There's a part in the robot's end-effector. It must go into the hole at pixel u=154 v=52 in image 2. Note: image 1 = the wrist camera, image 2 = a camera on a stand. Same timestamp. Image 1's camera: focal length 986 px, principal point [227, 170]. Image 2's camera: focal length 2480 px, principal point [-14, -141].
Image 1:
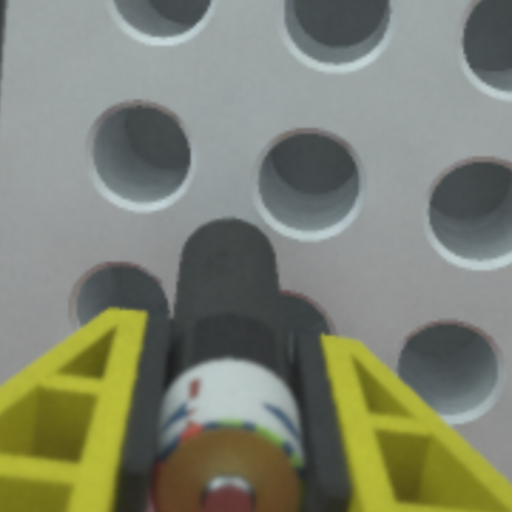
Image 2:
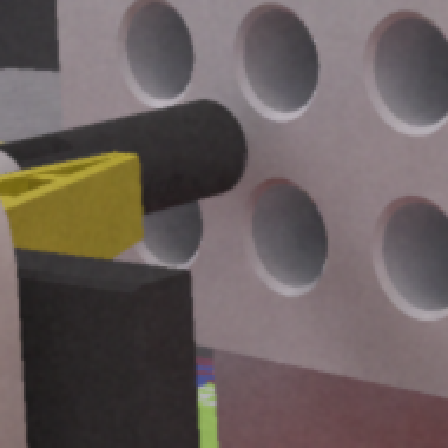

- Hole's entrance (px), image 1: [140, 156]
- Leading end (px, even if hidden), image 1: [228, 262]
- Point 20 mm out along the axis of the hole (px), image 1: [93, 204]
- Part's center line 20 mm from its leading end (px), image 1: [228, 339]
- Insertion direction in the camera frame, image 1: [0.13, -0.24, 0.96]
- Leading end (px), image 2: [211, 146]
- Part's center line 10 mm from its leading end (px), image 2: [152, 161]
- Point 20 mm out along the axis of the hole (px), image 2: [19, 73]
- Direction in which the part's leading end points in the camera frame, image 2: [0.68, -0.07, 0.73]
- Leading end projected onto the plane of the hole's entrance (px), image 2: [232, 142]
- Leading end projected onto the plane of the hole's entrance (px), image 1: [231, 252]
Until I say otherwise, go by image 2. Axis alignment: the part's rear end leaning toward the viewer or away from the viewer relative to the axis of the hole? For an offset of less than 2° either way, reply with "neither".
Toward
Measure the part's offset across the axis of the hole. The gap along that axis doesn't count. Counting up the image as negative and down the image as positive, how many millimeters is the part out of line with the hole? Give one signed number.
+11.3 mm
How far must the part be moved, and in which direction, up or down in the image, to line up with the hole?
11.3 mm up
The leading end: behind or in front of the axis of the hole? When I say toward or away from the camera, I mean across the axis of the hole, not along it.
In front
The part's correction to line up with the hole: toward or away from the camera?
Away
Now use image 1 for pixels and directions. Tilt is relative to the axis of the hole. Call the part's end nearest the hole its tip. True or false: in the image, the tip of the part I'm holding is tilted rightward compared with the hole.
False
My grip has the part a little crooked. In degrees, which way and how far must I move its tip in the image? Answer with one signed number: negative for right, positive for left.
-7°
